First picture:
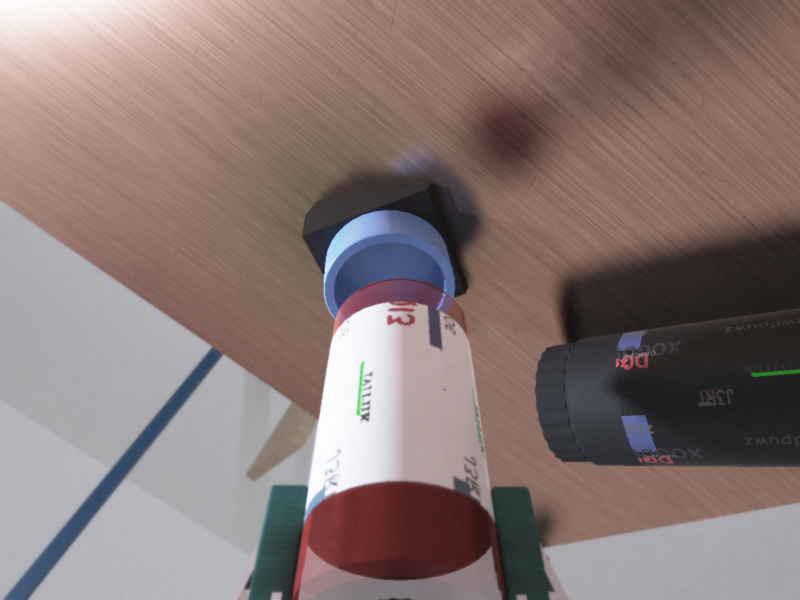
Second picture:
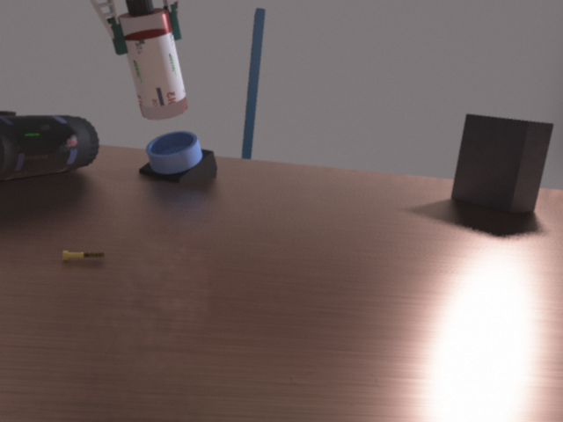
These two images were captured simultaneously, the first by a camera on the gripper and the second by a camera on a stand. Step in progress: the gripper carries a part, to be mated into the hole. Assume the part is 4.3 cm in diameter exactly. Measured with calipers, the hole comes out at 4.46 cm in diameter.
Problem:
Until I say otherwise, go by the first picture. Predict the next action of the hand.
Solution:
Tilt the part's tail end 4° right and 3° closer to the camera, pivoting on its leading end. Shift the part 2.4 mm left and 11.1 mm farther from the camera. Then slide it straight in.
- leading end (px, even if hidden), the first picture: (400, 327)
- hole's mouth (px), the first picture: (390, 291)
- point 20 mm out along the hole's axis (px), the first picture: (392, 321)
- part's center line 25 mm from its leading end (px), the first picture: (400, 384)
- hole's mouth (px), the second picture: (171, 143)
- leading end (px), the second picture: (165, 112)
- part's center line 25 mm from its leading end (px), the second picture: (159, 86)
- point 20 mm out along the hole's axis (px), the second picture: (166, 125)
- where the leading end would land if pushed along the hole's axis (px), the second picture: (175, 147)
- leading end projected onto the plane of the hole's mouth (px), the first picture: (393, 267)
